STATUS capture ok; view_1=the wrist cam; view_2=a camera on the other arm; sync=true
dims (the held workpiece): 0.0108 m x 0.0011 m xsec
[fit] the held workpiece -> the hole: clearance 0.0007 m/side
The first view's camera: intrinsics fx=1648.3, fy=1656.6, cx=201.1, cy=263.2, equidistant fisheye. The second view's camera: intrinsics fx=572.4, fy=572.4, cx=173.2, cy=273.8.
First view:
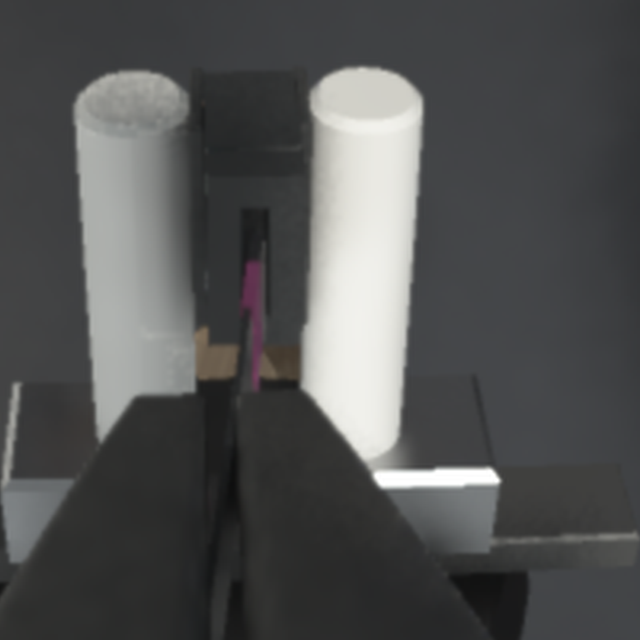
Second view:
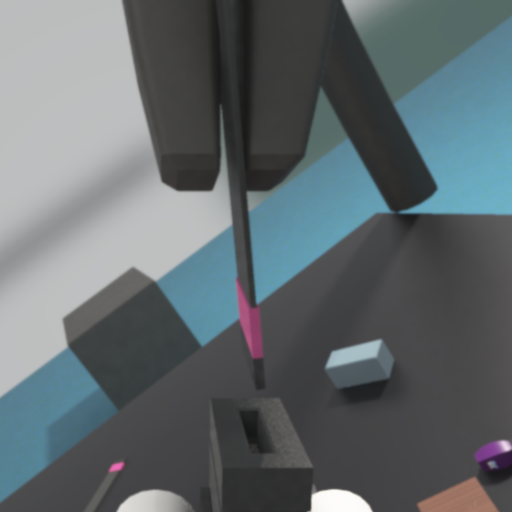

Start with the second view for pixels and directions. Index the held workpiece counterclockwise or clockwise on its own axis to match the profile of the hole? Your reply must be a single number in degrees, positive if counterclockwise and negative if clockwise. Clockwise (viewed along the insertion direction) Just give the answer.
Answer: -0.9

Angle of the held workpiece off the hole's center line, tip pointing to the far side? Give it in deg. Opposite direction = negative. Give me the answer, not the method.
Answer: 9.9
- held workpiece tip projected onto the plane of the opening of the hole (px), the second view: (252, 419)
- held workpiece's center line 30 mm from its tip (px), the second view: (230, 116)
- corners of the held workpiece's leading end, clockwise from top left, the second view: (242, 348), (251, 347), (265, 389), (255, 390)

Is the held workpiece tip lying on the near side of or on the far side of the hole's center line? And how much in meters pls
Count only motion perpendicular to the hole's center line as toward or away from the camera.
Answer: far side, 0.0026 m
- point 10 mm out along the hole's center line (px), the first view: (259, 322)
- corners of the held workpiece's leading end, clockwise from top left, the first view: (251, 232), (264, 233), (265, 321), (253, 321)
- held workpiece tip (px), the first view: (258, 278)
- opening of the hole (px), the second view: (254, 428)
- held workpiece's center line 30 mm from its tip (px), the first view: (225, 528)
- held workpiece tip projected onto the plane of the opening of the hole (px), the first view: (256, 240)
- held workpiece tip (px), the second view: (253, 367)
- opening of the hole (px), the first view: (255, 263)
